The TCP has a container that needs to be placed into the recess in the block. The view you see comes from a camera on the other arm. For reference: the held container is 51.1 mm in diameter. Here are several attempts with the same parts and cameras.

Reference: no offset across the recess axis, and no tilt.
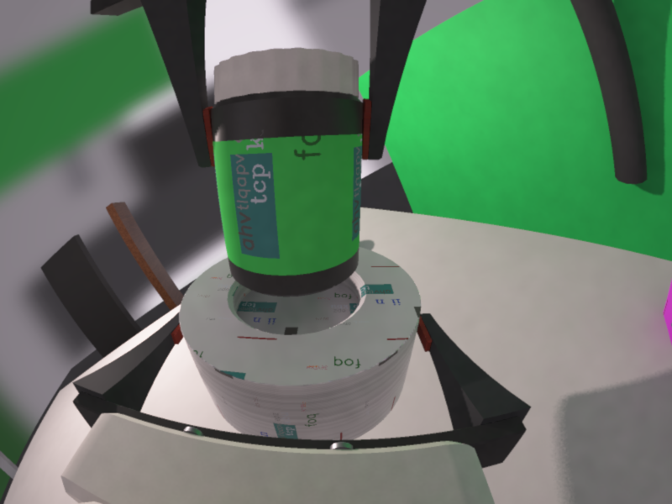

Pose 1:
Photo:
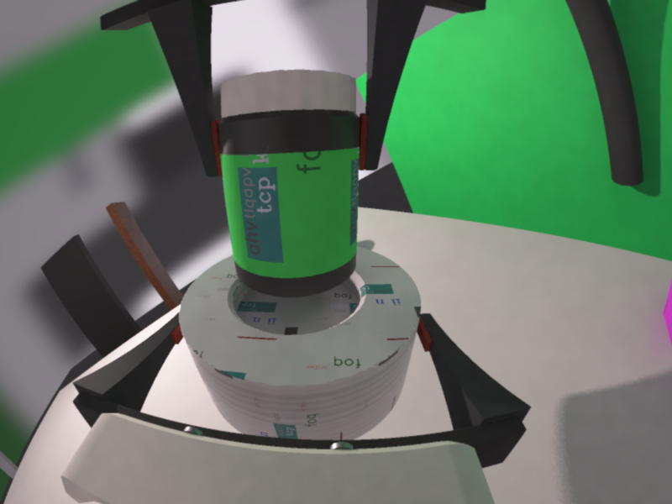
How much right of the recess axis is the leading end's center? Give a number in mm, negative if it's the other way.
0.7
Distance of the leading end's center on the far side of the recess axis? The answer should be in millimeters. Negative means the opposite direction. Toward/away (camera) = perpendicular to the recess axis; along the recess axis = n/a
6.6
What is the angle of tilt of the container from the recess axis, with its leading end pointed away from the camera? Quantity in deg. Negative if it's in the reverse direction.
0
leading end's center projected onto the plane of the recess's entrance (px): [297, 279]
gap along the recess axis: 6.9 mm

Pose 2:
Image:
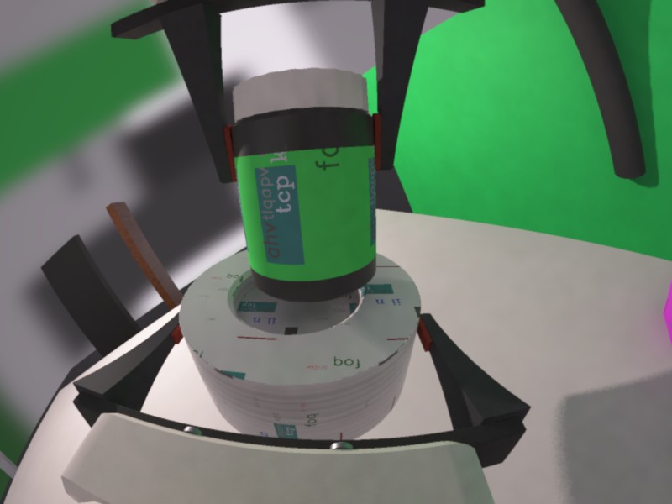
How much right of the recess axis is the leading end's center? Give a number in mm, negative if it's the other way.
8.1
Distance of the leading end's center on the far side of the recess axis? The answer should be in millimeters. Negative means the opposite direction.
1.9
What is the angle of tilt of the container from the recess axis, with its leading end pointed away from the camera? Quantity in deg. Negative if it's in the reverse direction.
-5
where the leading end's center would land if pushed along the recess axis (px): [315, 284]
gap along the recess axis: 5.8 mm

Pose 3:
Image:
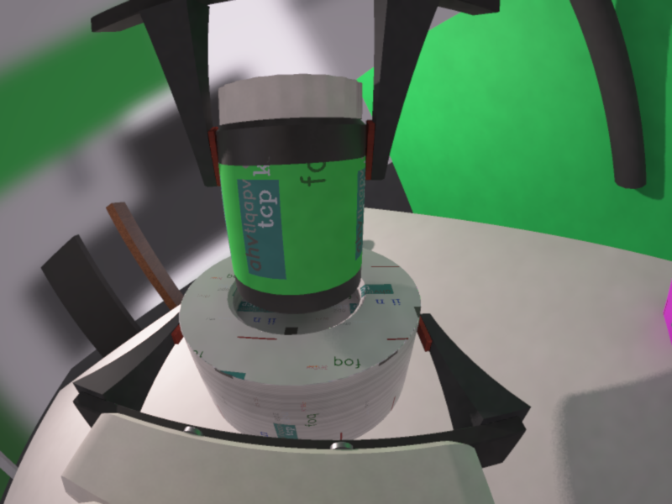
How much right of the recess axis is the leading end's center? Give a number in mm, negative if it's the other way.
1.3
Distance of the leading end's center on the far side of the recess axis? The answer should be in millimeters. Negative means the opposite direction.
0.0
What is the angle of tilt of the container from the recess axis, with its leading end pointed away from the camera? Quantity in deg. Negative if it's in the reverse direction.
0
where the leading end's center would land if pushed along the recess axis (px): [299, 287]
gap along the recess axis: 4.3 mm

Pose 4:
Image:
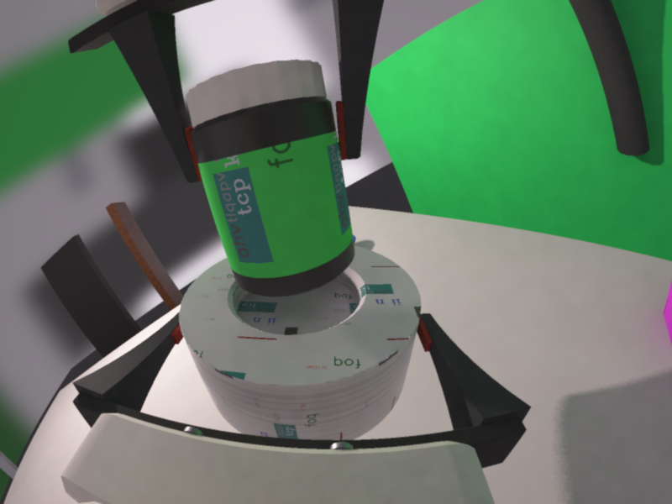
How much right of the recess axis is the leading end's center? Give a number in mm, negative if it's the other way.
0.3
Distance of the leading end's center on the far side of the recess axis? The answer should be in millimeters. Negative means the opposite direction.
4.9
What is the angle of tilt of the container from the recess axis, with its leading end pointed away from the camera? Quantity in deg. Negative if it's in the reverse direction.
0
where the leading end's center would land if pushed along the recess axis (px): [296, 282]
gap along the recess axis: 9.2 mm

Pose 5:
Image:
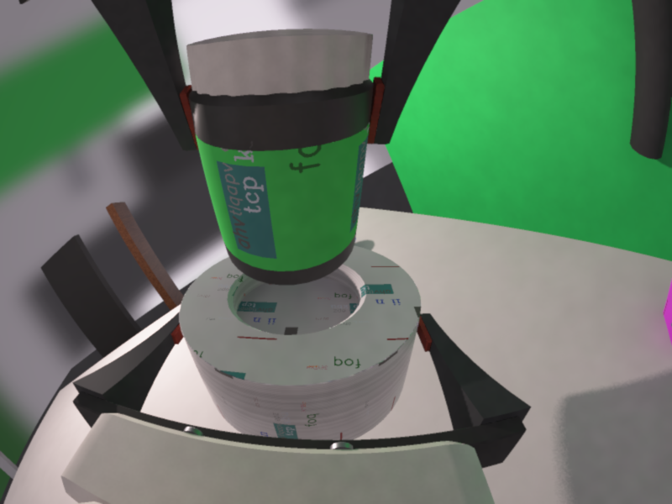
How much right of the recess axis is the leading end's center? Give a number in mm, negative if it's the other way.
-0.7
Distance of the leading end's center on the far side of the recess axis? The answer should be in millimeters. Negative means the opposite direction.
3.7
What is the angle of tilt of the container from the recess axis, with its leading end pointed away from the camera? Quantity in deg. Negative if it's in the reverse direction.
21
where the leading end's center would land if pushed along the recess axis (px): [294, 283]
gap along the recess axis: 21.9 mm

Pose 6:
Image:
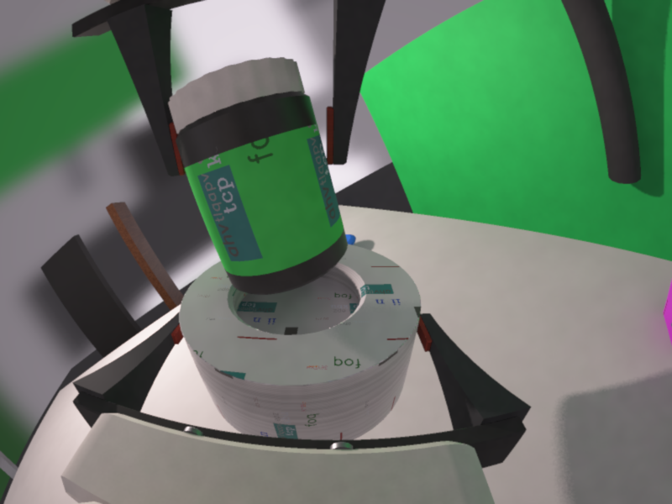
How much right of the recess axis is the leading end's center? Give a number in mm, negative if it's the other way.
-2.1
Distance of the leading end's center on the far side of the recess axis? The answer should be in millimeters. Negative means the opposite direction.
5.0
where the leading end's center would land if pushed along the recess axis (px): [290, 282]
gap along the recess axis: 10.3 mm

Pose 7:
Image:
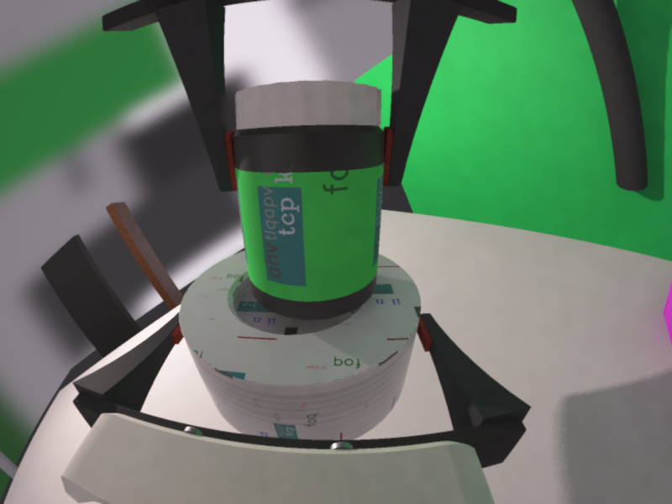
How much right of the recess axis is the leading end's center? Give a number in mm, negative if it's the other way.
7.3
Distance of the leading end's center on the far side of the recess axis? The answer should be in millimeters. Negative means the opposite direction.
-1.1
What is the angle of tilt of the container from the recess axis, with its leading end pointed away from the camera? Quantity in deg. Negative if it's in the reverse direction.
0
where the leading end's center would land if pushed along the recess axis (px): [313, 288]
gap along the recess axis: 2.2 mm
